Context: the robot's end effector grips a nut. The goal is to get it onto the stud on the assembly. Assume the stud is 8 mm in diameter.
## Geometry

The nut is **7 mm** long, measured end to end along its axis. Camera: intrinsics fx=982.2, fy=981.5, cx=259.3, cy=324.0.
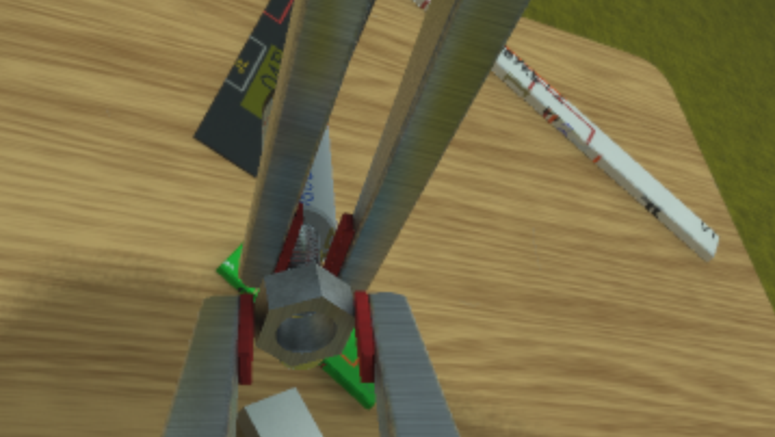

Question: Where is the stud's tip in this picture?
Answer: [300, 352]
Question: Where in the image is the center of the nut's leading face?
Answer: [299, 298]
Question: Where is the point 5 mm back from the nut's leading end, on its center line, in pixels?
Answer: [304, 323]
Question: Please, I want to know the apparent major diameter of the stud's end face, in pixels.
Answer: 50 px
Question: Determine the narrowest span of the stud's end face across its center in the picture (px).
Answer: 38 px
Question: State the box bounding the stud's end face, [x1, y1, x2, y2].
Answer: [275, 333, 325, 371]
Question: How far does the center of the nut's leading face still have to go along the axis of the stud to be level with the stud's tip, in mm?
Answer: 1.5 mm
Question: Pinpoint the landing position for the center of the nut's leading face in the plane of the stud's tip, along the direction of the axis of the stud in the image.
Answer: [299, 291]
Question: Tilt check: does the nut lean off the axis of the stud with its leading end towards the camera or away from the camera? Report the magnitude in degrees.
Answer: Towards, 9°
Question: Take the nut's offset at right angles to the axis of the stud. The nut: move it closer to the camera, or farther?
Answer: Farther
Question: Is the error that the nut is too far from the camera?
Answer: No
